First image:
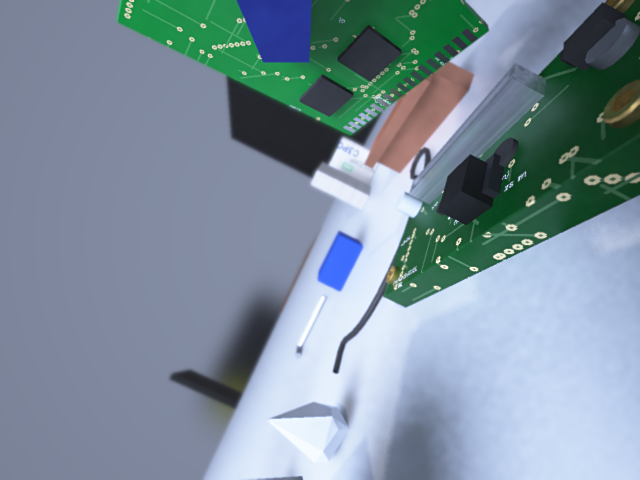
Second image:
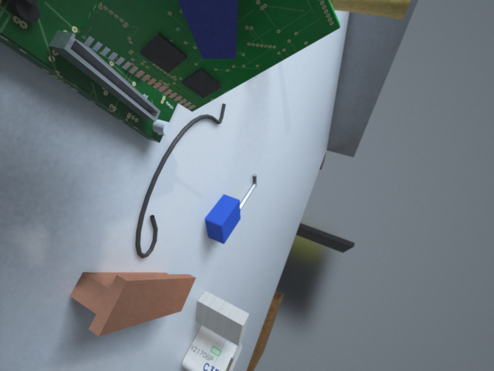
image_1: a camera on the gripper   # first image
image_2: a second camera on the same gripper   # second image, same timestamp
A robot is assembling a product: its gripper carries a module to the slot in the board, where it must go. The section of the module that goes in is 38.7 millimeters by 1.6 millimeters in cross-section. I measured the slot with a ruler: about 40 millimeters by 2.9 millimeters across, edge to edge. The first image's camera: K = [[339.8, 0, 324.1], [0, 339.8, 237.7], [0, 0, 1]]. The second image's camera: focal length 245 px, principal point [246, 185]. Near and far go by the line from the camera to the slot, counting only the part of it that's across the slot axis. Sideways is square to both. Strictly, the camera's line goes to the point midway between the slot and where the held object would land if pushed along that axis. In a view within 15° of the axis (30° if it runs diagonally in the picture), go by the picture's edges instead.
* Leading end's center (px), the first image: [406, 90]
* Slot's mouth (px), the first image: [450, 142]
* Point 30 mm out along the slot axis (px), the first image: [343, 86]
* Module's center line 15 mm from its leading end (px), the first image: [357, 57]
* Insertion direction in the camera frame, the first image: [0.90, 0.44, 0.05]
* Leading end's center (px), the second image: [144, 80]
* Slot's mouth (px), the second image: [123, 87]
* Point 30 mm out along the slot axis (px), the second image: [190, 103]
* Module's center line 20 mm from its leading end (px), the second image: [185, 46]
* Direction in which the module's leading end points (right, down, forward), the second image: [-0.79, 0.20, 0.57]
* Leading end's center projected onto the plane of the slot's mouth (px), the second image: [108, 72]
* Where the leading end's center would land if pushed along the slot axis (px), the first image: [468, 122]

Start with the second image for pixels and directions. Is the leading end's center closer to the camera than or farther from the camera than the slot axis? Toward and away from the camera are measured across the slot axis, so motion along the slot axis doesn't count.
Closer

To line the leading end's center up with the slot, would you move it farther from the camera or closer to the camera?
Farther

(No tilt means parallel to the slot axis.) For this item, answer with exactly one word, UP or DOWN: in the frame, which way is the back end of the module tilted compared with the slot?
UP

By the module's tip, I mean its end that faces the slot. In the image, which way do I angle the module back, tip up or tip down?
Tip up

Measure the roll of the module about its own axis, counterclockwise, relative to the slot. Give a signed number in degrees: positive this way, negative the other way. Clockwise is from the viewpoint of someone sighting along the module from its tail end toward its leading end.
0.0

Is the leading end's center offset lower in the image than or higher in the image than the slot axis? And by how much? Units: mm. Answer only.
3.7 mm higher

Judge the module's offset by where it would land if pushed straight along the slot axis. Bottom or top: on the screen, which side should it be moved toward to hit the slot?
bottom

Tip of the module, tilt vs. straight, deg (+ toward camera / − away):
-11.4°

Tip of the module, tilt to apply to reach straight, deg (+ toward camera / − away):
11.4°
